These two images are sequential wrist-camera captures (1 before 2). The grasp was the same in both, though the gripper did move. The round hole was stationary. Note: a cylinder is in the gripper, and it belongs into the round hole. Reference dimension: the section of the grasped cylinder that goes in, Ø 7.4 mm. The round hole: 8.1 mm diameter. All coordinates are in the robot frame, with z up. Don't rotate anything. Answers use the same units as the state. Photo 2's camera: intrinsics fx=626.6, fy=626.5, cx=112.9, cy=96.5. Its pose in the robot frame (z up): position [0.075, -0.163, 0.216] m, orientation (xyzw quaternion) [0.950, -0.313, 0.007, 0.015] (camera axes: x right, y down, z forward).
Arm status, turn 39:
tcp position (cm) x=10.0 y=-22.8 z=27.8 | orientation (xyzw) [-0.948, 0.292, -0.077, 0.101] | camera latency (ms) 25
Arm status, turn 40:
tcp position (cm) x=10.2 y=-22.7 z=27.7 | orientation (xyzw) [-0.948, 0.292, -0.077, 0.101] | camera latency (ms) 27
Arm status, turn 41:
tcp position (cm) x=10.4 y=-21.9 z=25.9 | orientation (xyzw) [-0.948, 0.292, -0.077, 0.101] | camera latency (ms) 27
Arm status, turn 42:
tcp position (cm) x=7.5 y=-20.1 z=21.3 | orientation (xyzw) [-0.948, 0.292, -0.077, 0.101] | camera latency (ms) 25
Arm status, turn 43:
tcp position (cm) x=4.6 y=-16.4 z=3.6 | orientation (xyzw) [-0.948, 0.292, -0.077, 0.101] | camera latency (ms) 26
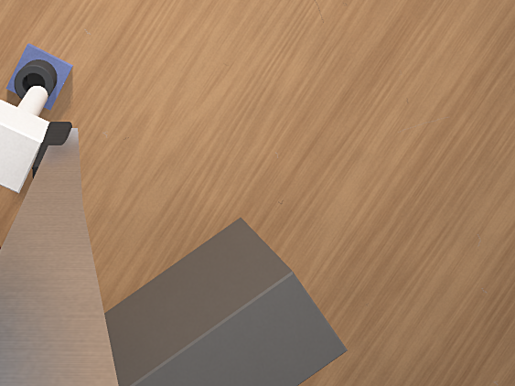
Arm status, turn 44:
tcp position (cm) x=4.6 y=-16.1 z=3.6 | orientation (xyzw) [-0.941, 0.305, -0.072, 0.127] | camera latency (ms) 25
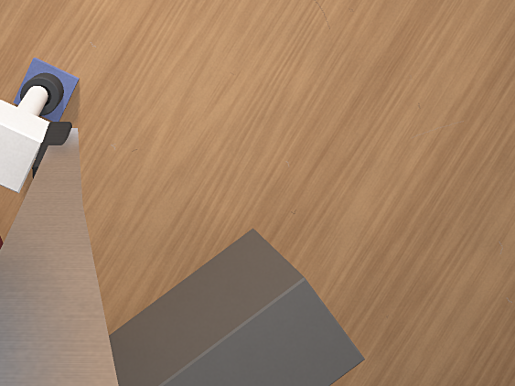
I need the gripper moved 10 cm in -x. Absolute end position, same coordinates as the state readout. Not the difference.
x=-5.4 y=-16.1 z=3.6
